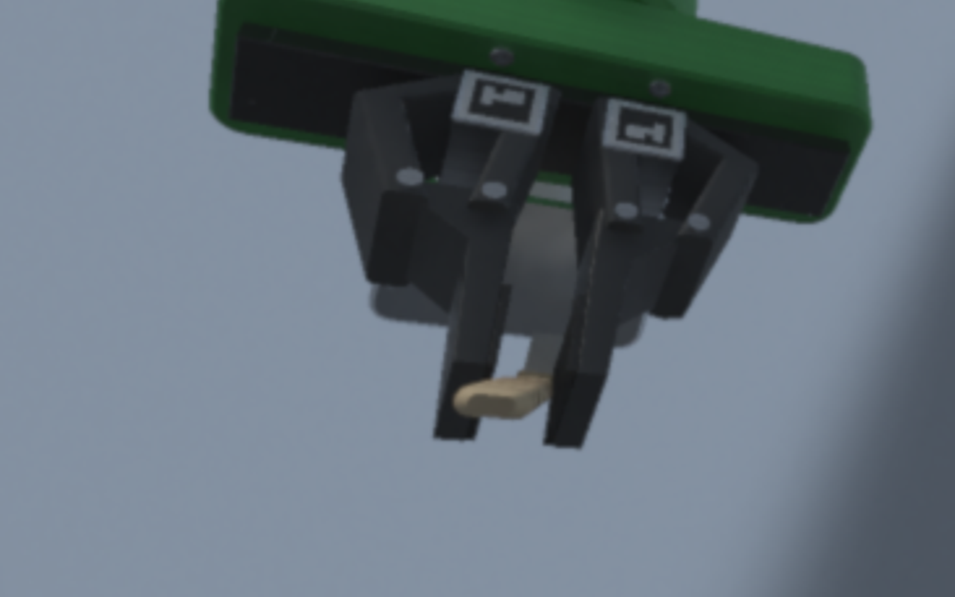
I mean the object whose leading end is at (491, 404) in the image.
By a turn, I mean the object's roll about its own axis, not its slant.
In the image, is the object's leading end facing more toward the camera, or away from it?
Toward

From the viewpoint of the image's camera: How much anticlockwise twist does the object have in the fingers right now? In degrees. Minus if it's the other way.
-1
